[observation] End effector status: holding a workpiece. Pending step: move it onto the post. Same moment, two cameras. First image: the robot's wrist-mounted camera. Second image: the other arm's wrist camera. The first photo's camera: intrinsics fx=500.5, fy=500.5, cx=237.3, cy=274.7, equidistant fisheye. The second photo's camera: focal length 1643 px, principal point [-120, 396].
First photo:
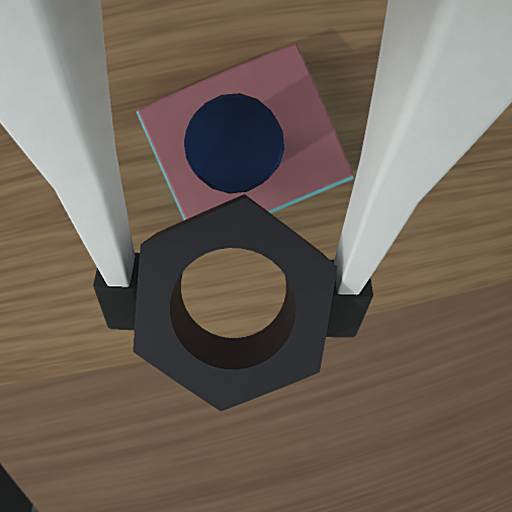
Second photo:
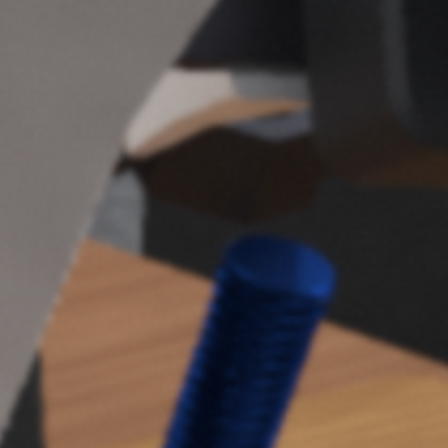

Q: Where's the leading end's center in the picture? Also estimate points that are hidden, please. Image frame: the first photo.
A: [233, 287]
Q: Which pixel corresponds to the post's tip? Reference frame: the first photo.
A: [233, 142]
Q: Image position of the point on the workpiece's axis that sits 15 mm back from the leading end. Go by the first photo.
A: [232, 303]
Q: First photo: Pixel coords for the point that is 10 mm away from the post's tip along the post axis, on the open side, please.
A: [233, 139]
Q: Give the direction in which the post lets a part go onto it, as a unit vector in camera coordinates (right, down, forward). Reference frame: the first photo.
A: [0.00, -0.20, 0.98]
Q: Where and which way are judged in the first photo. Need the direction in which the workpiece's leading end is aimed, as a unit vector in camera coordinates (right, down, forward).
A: [0.00, -0.20, 0.98]
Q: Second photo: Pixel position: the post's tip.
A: [281, 261]
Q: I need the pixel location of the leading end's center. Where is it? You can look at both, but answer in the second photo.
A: [212, 176]
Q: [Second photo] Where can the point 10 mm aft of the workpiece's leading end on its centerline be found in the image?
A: [225, 135]
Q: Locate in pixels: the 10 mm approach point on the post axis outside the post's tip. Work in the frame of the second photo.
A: [295, 219]
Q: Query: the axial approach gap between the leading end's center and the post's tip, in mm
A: 1
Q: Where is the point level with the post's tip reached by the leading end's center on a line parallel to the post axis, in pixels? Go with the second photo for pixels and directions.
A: [211, 181]
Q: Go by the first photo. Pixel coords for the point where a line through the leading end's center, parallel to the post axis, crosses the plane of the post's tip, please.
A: [233, 286]
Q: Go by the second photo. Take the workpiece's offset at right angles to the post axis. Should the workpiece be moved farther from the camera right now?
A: No
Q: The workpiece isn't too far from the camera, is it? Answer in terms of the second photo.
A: Yes, it is.
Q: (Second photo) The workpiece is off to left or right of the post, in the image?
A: Left
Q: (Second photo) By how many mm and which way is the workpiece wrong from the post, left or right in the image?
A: 19 mm left
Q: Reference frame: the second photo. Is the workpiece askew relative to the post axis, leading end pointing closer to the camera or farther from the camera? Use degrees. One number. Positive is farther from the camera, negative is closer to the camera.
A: 0
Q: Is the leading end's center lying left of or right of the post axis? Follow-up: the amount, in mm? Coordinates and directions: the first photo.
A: 0 mm
